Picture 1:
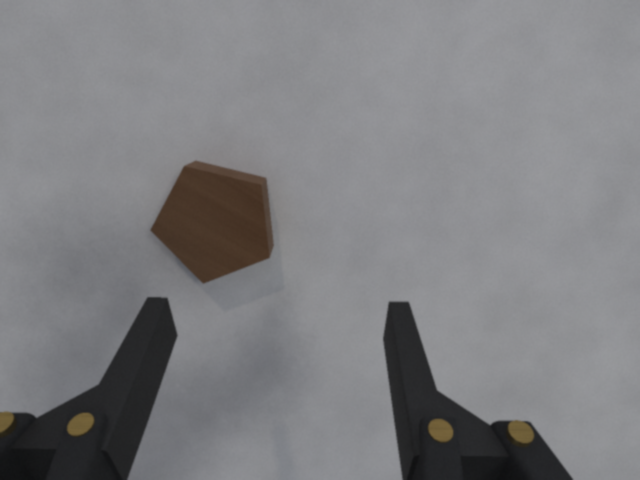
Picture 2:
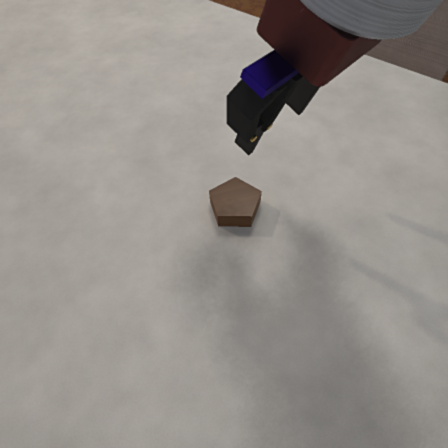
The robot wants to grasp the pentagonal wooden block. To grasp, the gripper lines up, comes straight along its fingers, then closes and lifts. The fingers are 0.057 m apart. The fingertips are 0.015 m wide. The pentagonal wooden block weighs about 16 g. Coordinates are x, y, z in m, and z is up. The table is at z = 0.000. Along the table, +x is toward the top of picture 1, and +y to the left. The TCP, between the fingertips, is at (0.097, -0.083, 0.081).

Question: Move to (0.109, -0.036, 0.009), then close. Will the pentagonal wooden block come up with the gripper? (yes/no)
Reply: no

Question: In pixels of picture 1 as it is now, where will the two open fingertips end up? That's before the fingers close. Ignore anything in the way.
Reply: (111, 209) and (247, 212)

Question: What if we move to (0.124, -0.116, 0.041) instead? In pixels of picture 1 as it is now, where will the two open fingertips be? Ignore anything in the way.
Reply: (300, 189) and (469, 193)

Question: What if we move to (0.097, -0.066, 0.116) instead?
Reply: (21, 401) and (318, 406)
